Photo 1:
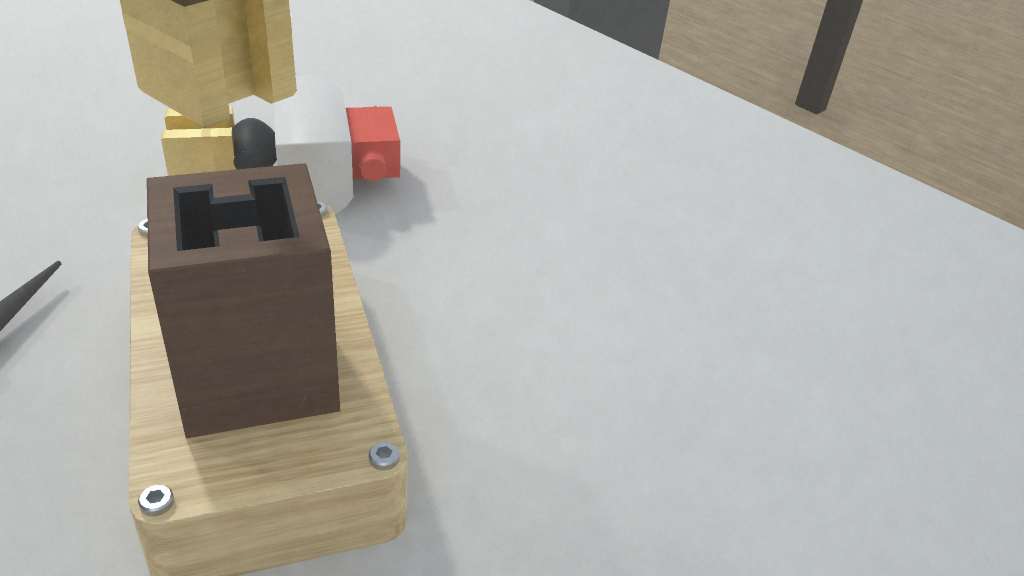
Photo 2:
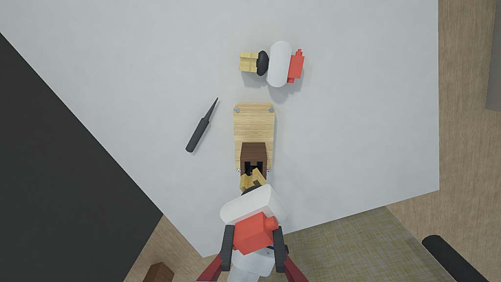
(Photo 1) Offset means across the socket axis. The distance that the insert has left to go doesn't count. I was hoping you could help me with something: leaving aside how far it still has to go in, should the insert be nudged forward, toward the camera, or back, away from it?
forward
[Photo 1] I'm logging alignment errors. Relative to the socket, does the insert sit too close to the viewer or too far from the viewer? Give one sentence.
It sits too far from the viewer.
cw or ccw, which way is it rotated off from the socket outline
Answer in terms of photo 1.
ccw
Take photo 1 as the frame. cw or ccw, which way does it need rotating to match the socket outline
cw
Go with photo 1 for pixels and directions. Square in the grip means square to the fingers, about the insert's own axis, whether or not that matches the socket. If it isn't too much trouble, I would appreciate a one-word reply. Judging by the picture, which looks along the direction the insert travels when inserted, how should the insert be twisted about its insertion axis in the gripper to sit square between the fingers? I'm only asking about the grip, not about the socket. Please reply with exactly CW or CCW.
CW
